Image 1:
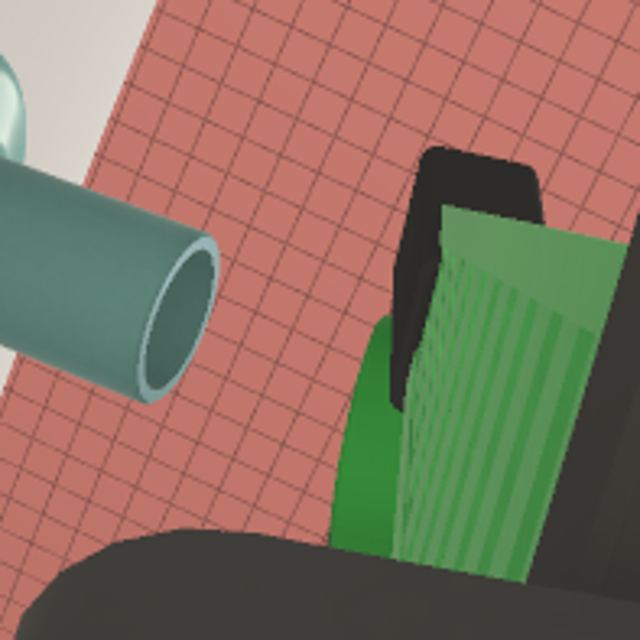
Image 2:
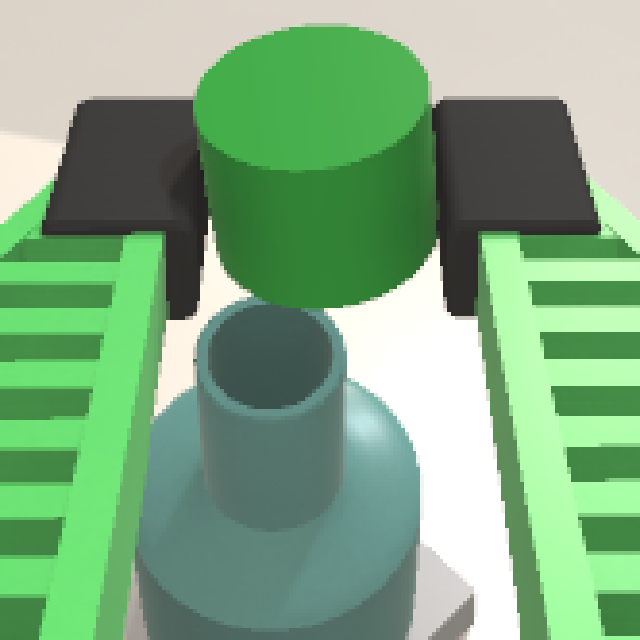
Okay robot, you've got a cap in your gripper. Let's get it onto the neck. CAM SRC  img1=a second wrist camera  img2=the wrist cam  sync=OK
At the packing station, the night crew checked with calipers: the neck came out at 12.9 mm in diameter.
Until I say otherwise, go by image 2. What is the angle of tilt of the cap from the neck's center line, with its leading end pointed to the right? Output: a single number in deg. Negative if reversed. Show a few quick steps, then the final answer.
Leading end at (327, 231)
10 mm back along its center line: (315, 133)
If it were straight, that would be at (327, 148)
The difference has a component of 11.1 px to the left
At about 13.28 px/mm, that's 11.1 / 13.28 = 0.8 mm
Its back end leans asin(0.8 / 10) = 5° that way, so its leading end points to the right
=> 5
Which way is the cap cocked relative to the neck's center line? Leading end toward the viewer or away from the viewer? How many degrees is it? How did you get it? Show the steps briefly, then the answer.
Leading end at (327, 231)
10 mm back along its center line: (315, 133)
If it were straight, that would be at (327, 148)
The difference has a component of 16.5 px away from the viewer
At about 9.99 px/mm, that's 16.5 / 9.99 = 1.7 mm
Its back end leans asin(1.7 / 10) = 10° that way, so its leading end points toward the viewer
=> 10° toward
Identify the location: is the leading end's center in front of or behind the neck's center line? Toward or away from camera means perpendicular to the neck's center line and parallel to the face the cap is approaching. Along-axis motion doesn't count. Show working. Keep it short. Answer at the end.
Image 2: leading end at (327, 231), neck at (270, 354)
Image 1: leading end at (358, 436), neck at (179, 320)
Let g be the gap along the axis, d the offset away from image 2's camera, and s the offset to the right in image 2
s ≈ 4.8 mm
In image 2 it looks 9.3 mm out along the axis: 0.56 g + 0.83 d - 0.02 s = 9.3
In image 1 it looks 14.6 mm out along the axis: 0.95 g + 0.27 d + 0.16 s = 14.6
Solving: g = 14.0 mm, d = 1.9 mm
=> behind
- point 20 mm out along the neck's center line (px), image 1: (442, 419)
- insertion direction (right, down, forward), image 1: [-0.92, -0.33, 0.20]
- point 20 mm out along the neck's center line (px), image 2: (264, 202)
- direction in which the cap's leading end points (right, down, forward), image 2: [0.08, 0.83, 0.56]
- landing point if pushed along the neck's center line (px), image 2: (326, 335)
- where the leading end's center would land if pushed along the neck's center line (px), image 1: (180, 368)
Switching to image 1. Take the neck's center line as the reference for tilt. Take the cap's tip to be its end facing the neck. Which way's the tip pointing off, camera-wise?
Toward the camera.
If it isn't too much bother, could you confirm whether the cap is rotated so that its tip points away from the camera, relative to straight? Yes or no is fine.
No
